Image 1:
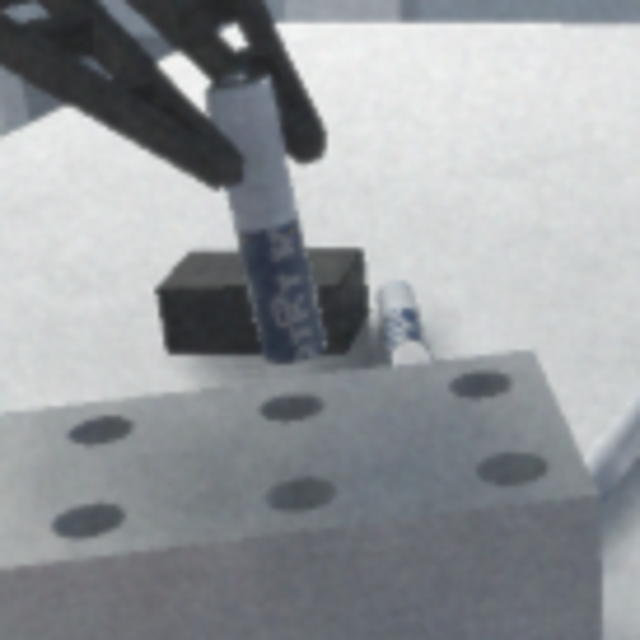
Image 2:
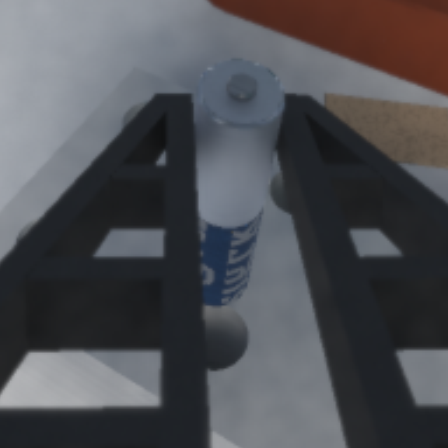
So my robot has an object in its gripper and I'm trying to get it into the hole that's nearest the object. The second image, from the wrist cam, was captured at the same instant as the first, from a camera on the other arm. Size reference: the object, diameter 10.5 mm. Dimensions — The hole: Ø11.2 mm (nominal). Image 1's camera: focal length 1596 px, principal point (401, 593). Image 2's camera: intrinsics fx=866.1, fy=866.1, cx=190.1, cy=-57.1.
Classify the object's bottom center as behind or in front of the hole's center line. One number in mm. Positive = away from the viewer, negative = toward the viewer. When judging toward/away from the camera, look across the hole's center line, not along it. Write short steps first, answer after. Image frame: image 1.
Image 1: bottom at (295, 353), hole at (291, 407)
Image 2: bottom at (214, 274), hole at (212, 335)
Let g be the gap along the axis, d the offset away from image 1's camera, and s the offset to the right in image 1
s ≈ 1.8 mm
In image 1 it looks 8.7 mm out along the axis: 0.91 g + 0.41 d = 8.7
In image 2 it looks 8.5 mm out along the axis: 0.5 g - 0.78 d + 0.38 s = 8.5
Solving: g = 10.9 mm, d = -3.0 mm
Answer: -3.0
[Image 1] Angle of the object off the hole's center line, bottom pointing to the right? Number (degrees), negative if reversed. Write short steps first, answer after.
Bottom at (295, 353)
30 mm back along its center line: (255, 172)
If it were straight, that would be at (272, 173)
The difference has a component of 17.0 px to the left
At about 6.44 px/mm, that's 17.0 / 6.44 = 2.6 mm
Its top leans asin(2.6 / 30) = 5° that way, so its bottom points to the right
Answer: 5
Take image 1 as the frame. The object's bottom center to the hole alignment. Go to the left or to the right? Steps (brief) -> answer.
Bottom at (295, 353), hole at (291, 407)
Gap along the axis ≈ 10.9 mm
Pushed straight in, it lands at (303, 413)
Its miss has a component of 10.7 px to the right
Scale that way ≈ 5.92 px/mm
Offset = 10.7 / 5.92 = 1.8 mm
Answer: left
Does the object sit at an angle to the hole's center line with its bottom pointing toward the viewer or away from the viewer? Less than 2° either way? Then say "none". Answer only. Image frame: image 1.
toward
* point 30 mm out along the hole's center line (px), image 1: (269, 236)
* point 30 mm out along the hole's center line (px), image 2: (219, 214)
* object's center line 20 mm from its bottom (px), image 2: (224, 202)
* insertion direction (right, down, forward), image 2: [-0.01, 0.81, 0.58]
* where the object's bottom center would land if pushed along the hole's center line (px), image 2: (212, 314)
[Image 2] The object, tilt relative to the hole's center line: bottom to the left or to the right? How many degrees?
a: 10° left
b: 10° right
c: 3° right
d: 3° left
d
